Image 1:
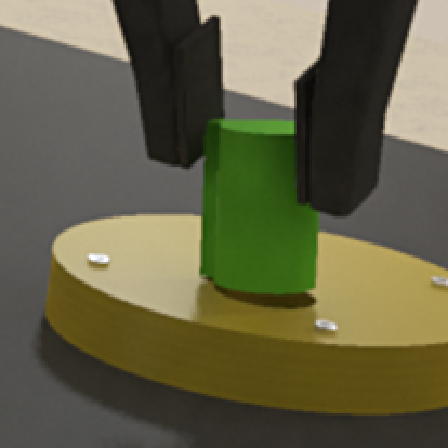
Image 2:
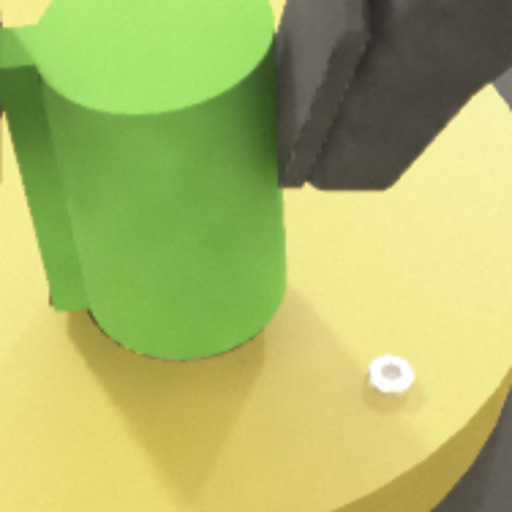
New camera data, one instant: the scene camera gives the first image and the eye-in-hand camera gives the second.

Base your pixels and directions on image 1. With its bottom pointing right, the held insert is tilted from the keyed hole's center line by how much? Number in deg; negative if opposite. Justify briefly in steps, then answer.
Bottom at (264, 282)
20 mm back along its center line: (269, 177)
If it were straight, that would be at (280, 179)
The difference has a component of 10.9 px left
At about 5.53 px/mm, that's 10.9 / 5.53 = 2.0 mm
Its rear end leans asin(2.0 / 20) = 6° that way, so its bottom points right
Answer: 6

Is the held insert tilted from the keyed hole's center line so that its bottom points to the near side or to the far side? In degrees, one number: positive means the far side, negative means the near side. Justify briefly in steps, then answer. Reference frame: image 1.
If it were straight, the held insert would be seen about 75° from end-on
It's seen about 78° from end-on
Its rear end leans 78 - 75 = 3° to the far side, so its bottom points to the near side
Answer: -3

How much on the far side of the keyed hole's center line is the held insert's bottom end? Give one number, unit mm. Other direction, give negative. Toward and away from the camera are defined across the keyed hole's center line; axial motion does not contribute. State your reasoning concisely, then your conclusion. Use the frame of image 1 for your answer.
Image 1: bottom at (264, 282), keyed hole at (265, 293)
Image 2: bottom at (186, 279), keyed hole at (179, 282)
Let g be the gap along the axis, d the offset away from image 1's camera, and s the offset to the right in image 1
s ≈ -0.4 mm
In image 1 it looks 1.9 mm out along the axis: 0.96 g + 0.26 d = 1.9
In image 2 it looks 0.6 mm across the axis (right is positive): -0.49 d + 0.87 s = 0.6
Solving: g = 2.5 mm, d = -1.9 mm
Answer: -1.9
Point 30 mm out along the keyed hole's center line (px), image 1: (288, 138)
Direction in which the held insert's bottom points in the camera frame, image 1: [-0.02, 0.99, 0.14]
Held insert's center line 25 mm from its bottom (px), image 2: (158, 74)
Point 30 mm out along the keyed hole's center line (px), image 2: (187, 33)
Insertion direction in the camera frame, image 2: [0.04, 0.60, 0.80]
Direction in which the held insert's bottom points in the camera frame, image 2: [0.15, 0.60, 0.79]
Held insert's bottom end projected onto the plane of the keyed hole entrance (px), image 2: (185, 296)
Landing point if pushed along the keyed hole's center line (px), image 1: (262, 295)
